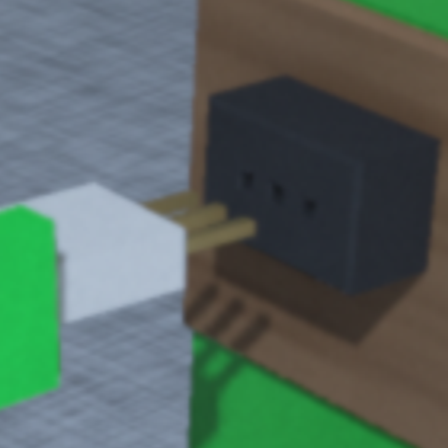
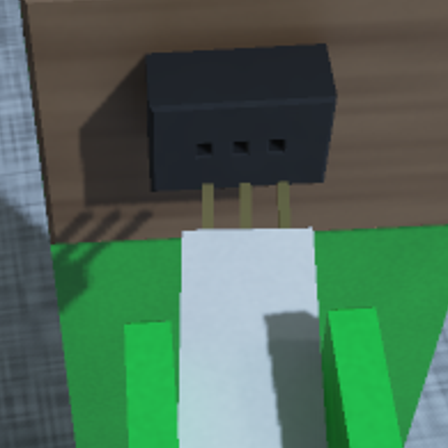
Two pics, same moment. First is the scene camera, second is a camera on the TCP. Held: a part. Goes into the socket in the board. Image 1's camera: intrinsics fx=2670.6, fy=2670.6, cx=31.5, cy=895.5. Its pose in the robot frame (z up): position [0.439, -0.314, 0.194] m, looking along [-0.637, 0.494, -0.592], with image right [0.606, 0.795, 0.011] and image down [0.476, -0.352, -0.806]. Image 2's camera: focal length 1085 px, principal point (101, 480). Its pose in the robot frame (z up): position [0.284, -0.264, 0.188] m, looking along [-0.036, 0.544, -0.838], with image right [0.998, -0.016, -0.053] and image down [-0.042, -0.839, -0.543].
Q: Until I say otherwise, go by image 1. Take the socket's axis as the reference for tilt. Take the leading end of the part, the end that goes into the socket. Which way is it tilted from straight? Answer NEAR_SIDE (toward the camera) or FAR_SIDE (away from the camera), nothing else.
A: NEAR_SIDE
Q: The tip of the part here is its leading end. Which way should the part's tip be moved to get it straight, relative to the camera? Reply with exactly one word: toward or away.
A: away
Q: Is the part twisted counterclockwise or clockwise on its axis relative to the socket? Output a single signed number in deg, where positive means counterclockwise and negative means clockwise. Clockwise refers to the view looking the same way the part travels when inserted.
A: 1.8
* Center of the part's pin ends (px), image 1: (221, 211)
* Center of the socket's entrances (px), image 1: (275, 195)
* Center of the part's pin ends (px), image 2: (245, 187)
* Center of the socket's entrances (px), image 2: (240, 148)
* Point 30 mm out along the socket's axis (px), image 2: (271, 393)
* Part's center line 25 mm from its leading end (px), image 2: (249, 402)
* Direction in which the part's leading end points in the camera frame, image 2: [0.05, -0.85, 0.52]
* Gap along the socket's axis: 5.4 mm
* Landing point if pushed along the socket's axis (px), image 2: (240, 148)
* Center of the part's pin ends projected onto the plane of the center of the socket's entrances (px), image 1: (275, 195)
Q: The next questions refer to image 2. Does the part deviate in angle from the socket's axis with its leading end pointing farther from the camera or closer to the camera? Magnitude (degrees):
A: Closer, 0.7 degrees
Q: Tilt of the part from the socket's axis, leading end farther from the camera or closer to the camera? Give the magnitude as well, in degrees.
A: Closer, 0.7 degrees
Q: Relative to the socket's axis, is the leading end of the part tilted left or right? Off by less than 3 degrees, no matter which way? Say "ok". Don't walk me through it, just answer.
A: Right
